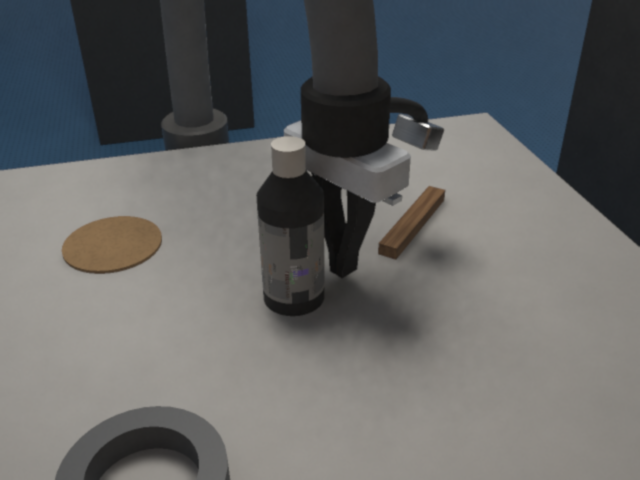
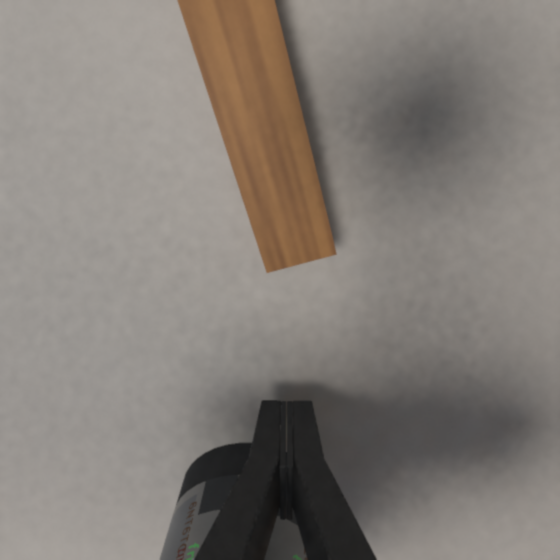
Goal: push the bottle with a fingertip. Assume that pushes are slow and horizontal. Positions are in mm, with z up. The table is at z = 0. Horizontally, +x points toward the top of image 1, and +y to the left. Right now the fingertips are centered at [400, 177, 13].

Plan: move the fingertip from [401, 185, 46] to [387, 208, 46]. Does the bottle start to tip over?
No

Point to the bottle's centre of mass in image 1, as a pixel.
[291, 238]
